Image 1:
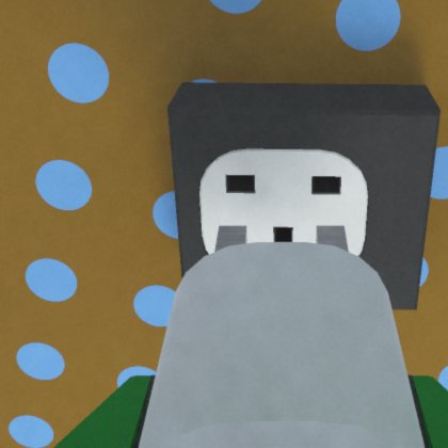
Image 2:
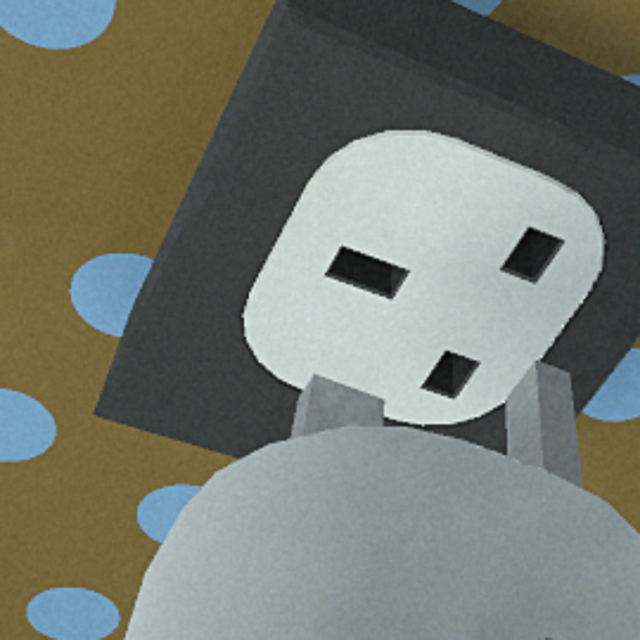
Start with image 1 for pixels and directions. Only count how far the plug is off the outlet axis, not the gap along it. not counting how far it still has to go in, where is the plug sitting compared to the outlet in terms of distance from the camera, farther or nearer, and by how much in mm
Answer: farther, 1.8 mm
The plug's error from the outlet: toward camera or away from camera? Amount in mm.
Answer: Away from camera, 1.8 mm.
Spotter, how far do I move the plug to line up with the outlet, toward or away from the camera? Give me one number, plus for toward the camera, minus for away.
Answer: +1.8 mm
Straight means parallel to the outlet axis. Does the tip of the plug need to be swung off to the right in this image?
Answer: Yes.
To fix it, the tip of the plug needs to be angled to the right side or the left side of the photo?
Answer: It needs to be angled to the right side.
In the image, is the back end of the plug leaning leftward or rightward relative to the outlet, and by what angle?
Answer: Rightward, 2°
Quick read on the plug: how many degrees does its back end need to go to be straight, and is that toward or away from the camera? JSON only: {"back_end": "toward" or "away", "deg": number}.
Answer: {"back_end": "toward", "deg": 2}
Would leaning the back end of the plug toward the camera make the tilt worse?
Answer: No
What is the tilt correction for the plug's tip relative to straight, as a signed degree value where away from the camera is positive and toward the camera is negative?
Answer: +2°
